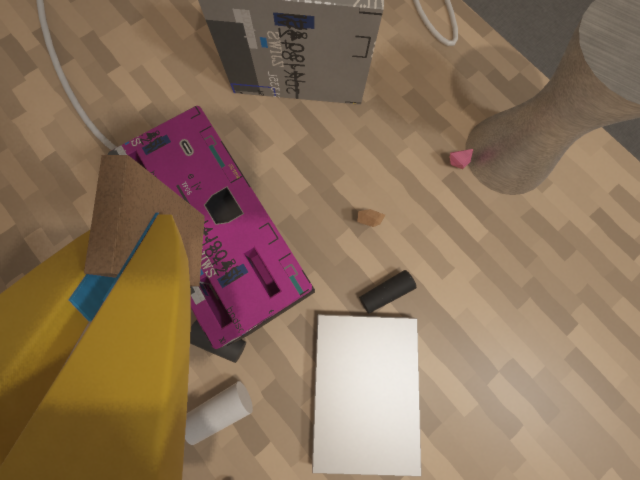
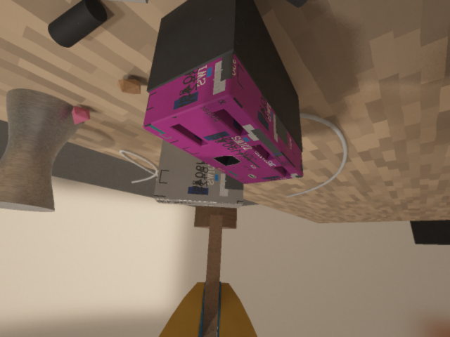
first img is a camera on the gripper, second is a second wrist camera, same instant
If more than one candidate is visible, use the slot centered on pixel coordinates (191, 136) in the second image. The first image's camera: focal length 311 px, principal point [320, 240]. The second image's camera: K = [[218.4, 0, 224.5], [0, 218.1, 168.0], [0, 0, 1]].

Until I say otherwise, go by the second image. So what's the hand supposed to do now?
Turn the held plate 33° counterclockwise, as seen from its tail end. Move the held plate 17 mm left and 2 mm to the near side. Then guide it straight in.
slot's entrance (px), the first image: [261, 271]
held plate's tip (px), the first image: [194, 250]
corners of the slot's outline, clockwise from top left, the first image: [243, 253], [253, 247], [280, 290], [269, 297]
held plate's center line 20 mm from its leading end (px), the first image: [168, 239]
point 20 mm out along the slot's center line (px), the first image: [254, 267]
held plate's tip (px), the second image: [217, 218]
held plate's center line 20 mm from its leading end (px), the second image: [214, 261]
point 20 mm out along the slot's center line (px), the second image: [187, 170]
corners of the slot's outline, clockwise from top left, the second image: [170, 127], [179, 124], [209, 144], [201, 146]
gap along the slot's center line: 44 mm
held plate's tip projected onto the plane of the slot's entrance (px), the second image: [221, 140]
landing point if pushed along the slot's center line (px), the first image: [227, 265]
